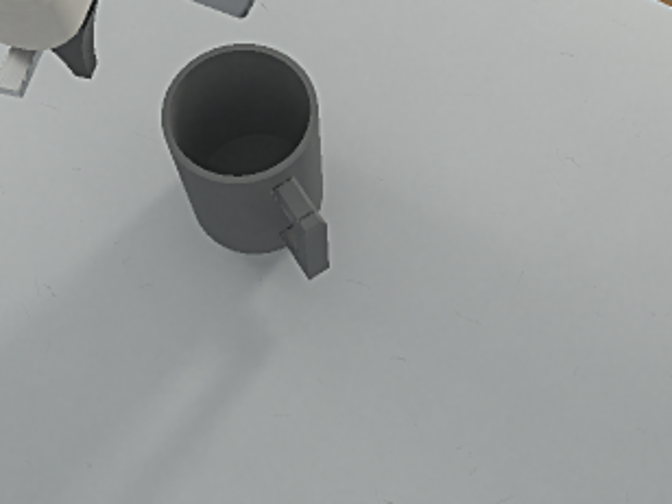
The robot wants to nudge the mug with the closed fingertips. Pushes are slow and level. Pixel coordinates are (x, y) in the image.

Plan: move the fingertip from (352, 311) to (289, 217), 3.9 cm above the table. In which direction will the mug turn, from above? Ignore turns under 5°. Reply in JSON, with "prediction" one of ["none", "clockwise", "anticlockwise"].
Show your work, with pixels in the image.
In the image, it goes mostly up.
The center of mass is at (257, 169).
The push's line passes through the center of mass.
Pushing up, through the center of mass, slides it with almost no turn.
Answer: {"prediction": "none"}
